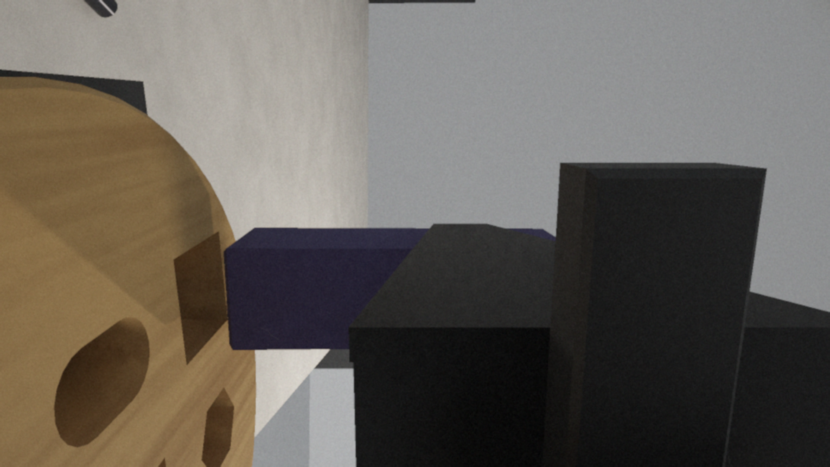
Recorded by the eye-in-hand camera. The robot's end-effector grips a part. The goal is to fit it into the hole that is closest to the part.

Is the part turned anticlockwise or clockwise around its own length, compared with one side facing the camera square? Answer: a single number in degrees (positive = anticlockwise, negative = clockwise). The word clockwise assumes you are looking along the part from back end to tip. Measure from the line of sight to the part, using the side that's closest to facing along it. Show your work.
Across its tip, its midline runs from (237, 240) to (242, 326)
Square to the camera, that would run from (241, 239) to (238, 329)
So it's rolled about 17° anticlockwise
=> 17
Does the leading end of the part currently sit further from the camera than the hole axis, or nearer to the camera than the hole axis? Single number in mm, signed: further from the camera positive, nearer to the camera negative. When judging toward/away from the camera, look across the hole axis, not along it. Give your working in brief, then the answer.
Tip at (240, 284), hole at (203, 293)
Gap along the axis ≈ 8.1 mm
Pushed straight in, it lands at (213, 284)
Its miss has a component of 9.5 px further from the camera
Scale that way ≈ 1.4 px/mm
Offset = 9.5 / 1.4 = 6.8 mm
=> 6.8
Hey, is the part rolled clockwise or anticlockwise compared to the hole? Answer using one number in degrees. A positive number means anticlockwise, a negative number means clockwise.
-3
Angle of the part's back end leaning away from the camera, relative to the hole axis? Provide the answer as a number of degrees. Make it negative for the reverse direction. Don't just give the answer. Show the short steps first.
If it were straight, the part would be seen about 70° from end-on
It's seen about 74° from end-on
Its back end leans 74 - 70 = 4° further from the camera, so its tip points nearer to the camera
=> 4
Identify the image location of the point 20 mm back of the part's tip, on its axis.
(306, 284)
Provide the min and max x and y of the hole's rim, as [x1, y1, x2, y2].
[173, 230, 227, 365]
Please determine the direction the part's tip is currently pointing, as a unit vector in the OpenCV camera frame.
[-1.00, 0.00, -0.06]
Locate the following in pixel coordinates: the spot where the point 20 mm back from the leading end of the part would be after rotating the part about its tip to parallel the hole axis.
(305, 284)
